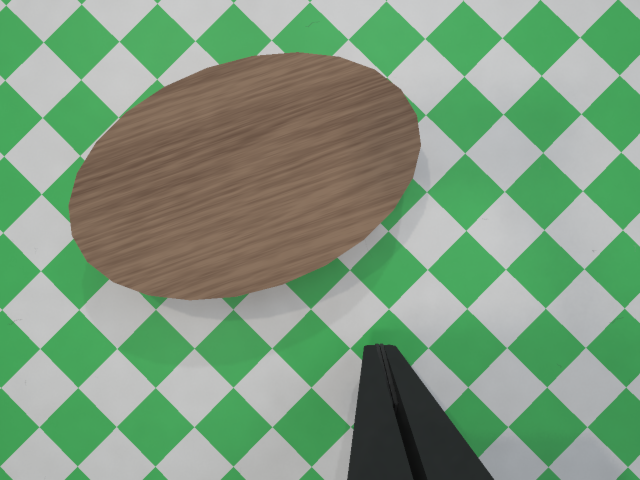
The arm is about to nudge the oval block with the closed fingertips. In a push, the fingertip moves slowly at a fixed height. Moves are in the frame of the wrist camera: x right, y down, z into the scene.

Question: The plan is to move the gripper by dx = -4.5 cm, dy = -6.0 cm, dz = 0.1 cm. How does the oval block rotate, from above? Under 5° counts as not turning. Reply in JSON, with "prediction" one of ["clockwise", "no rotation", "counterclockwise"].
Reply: {"prediction": "no rotation"}
